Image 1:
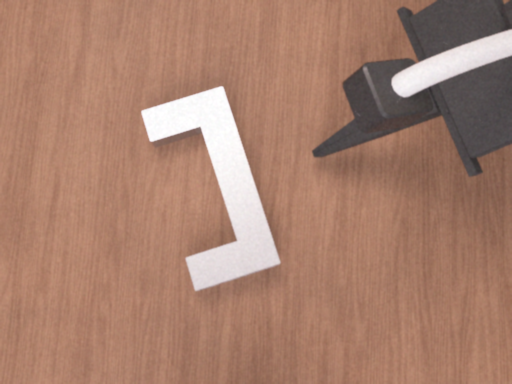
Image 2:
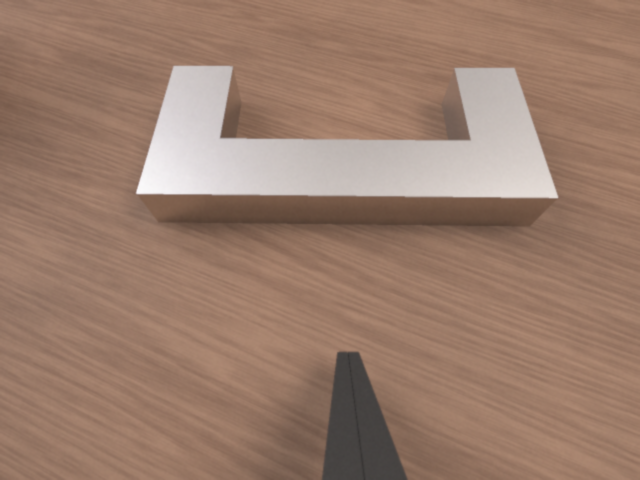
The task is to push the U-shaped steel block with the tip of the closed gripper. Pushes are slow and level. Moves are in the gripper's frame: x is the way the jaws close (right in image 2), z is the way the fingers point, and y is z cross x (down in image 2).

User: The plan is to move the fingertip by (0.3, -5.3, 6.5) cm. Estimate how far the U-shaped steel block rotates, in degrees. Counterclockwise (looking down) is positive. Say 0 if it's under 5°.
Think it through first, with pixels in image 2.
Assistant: The push goes from (347, 362) to (343, 151).
In image 2, it goes mostly up.
The center of mass is at (343, 158).
The push's line passes through the center of mass.
Pushing up, through the center of mass, slides it with almost no turn.
Answer: 0

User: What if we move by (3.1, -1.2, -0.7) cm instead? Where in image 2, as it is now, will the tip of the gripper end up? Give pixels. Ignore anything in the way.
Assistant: (459, 341)

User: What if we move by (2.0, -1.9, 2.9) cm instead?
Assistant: (398, 263)
